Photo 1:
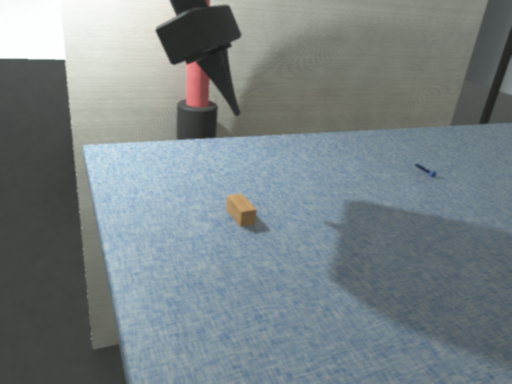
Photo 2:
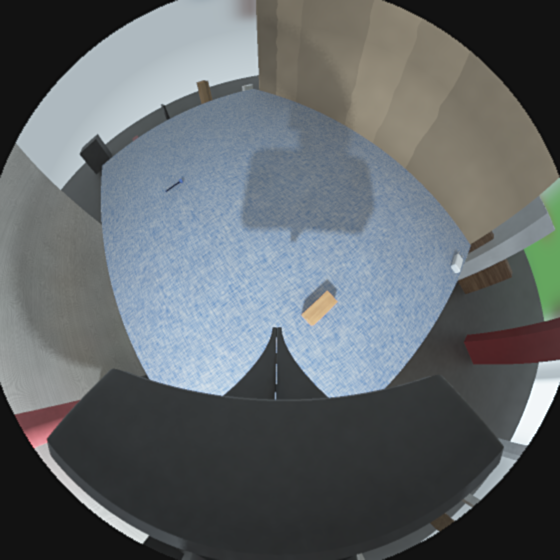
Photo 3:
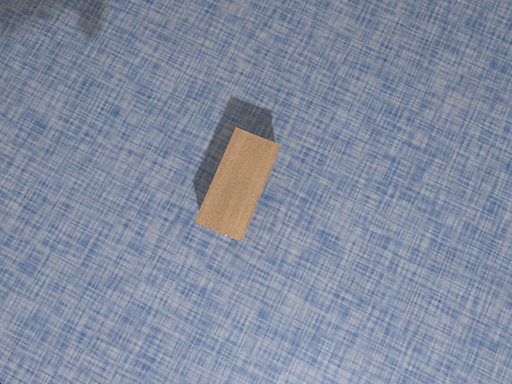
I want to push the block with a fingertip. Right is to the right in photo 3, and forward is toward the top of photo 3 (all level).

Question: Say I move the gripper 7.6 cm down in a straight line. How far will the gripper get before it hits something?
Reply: All the way
